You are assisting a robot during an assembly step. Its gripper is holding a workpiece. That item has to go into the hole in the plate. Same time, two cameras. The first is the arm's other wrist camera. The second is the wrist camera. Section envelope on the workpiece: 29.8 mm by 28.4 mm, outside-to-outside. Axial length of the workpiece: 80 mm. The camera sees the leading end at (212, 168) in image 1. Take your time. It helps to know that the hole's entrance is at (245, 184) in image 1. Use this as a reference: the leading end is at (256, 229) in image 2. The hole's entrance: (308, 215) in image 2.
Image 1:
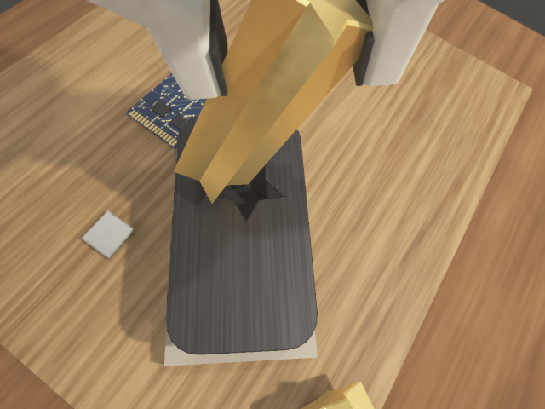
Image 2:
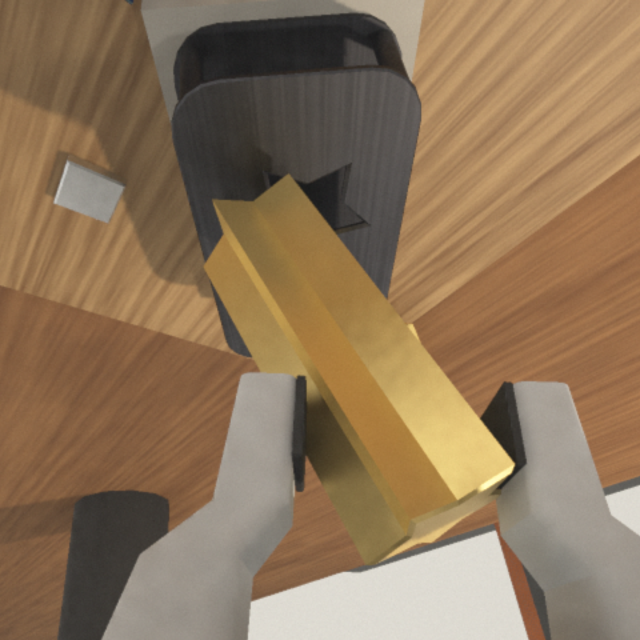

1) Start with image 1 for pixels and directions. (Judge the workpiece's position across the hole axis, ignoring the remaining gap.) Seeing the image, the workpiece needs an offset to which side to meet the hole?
The right

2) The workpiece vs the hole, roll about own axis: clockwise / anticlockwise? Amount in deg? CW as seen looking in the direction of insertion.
0°

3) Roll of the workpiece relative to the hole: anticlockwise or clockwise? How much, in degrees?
0°

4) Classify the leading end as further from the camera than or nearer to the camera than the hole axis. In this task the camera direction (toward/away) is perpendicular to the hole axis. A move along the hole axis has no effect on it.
Further

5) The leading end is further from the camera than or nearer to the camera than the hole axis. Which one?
Further

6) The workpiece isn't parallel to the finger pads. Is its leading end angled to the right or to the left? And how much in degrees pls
29° left

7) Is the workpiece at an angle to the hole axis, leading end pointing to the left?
Yes

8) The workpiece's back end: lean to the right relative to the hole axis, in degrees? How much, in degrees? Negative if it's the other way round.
20

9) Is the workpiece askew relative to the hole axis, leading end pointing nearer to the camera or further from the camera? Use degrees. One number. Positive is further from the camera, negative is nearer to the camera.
-1

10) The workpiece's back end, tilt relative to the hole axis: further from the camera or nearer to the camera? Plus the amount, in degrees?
1° further
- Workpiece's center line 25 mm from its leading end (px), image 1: (234, 133)
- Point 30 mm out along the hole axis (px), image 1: (248, 145)
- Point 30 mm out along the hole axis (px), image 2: (322, 306)
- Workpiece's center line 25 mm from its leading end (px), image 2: (302, 299)
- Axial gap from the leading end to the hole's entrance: 7.2 mm
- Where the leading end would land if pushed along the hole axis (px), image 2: (254, 209)
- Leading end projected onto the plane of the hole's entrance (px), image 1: (213, 176)
